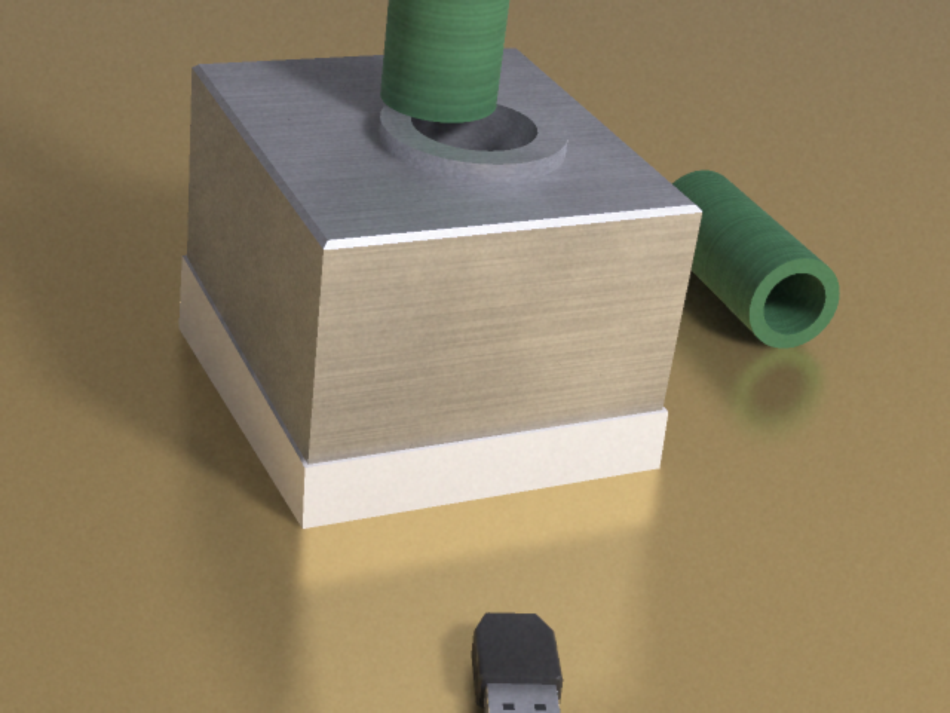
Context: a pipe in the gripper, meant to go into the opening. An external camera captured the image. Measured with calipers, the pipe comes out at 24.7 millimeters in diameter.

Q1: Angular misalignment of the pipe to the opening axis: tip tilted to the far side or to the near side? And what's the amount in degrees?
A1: 0°
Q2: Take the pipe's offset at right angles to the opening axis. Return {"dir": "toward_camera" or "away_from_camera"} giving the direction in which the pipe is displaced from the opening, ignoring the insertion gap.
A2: {"dir": "away_from_camera"}
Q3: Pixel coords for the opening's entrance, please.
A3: (474, 124)
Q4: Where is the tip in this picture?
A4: (438, 99)
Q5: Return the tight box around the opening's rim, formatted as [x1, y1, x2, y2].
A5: [410, 99, 537, 151]
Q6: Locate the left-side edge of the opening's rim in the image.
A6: (411, 116)
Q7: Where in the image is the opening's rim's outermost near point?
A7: (472, 150)
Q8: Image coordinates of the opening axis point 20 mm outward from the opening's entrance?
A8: (485, 31)
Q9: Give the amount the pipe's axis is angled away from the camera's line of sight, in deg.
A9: 68
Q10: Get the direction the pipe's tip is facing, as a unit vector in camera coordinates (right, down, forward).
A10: [-0.11, 0.85, 0.51]
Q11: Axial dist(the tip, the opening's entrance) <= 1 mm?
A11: Yes
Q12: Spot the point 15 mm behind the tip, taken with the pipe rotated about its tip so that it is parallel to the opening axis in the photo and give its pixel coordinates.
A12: (445, 31)
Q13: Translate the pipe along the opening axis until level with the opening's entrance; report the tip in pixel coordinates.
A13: (438, 99)
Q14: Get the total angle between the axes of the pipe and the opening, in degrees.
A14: 0
